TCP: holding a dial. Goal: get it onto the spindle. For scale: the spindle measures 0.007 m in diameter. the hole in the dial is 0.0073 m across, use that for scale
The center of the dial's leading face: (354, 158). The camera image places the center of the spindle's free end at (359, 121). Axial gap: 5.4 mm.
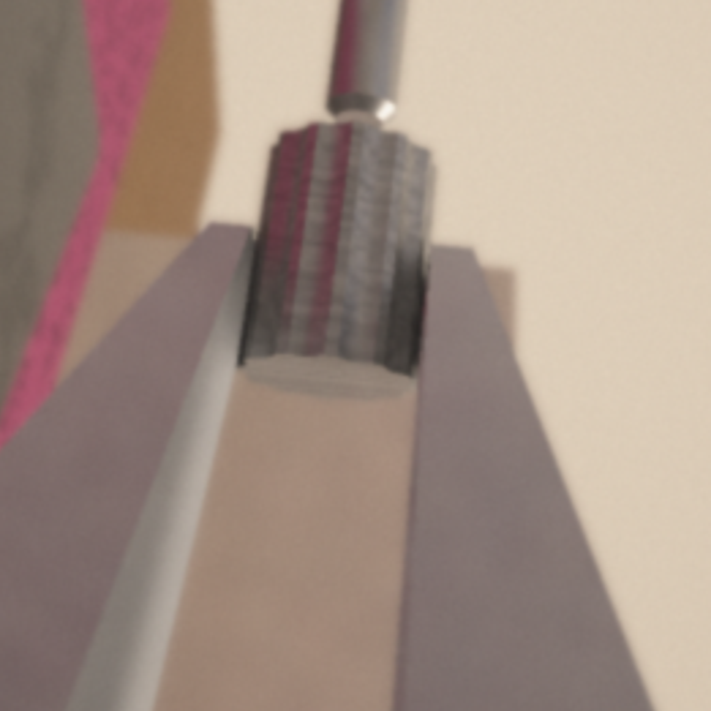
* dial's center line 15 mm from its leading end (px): (334, 315)
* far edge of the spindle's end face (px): (358, 131)
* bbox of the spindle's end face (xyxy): [335, 110, 383, 132]
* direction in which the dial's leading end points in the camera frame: [0.08, -0.92, 0.38]
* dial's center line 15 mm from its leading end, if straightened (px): (334, 315)
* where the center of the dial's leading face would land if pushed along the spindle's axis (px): (360, 105)

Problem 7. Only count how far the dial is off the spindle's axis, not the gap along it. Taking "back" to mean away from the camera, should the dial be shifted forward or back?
back
